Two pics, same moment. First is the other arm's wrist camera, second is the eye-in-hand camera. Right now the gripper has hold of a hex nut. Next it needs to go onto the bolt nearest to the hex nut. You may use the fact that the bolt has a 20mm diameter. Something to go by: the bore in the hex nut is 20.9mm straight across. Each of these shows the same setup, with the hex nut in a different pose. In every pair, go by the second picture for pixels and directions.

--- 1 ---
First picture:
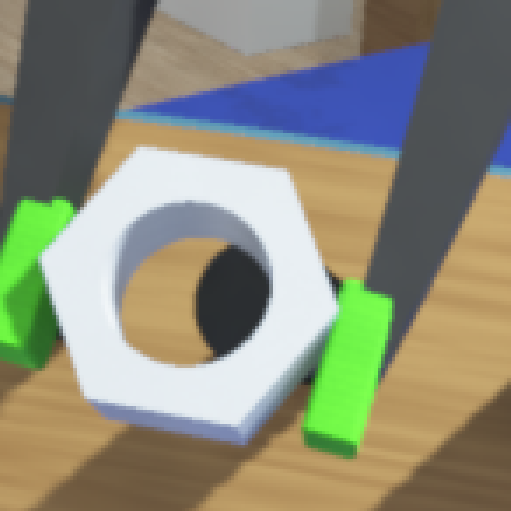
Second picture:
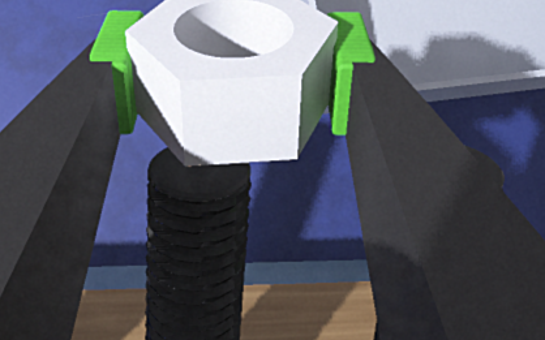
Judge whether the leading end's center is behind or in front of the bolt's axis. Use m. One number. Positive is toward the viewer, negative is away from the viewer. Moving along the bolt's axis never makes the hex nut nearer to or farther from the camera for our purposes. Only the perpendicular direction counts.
-0.0035
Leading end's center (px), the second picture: (234, 105)
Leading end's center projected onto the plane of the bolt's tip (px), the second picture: (231, 156)
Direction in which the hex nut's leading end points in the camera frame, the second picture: [-0.01, 0.87, 0.48]

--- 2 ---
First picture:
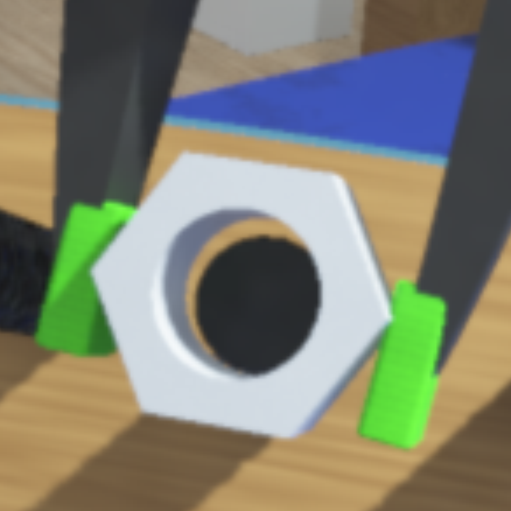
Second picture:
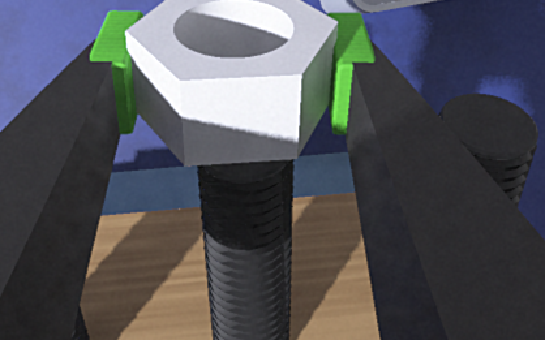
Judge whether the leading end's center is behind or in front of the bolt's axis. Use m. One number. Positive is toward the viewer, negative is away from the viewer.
+0.0006
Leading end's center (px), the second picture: (234, 105)
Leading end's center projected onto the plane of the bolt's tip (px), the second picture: (236, 144)
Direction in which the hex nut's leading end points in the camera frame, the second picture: [-0.01, 0.87, 0.48]
